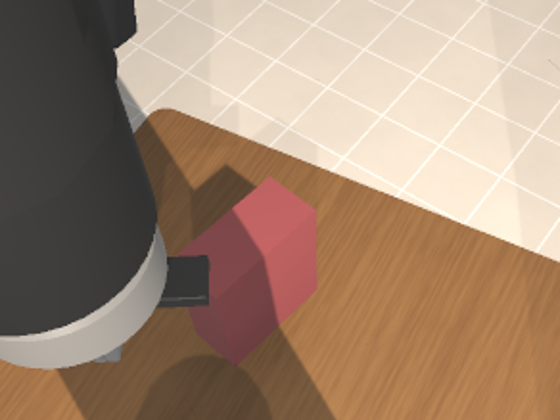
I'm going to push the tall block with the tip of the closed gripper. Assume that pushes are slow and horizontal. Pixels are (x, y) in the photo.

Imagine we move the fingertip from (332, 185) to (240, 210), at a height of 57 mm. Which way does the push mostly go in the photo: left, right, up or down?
left

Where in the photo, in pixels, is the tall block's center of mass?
(251, 276)

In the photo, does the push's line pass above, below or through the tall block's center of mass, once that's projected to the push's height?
Above it

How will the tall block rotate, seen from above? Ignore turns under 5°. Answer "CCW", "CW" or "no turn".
CCW
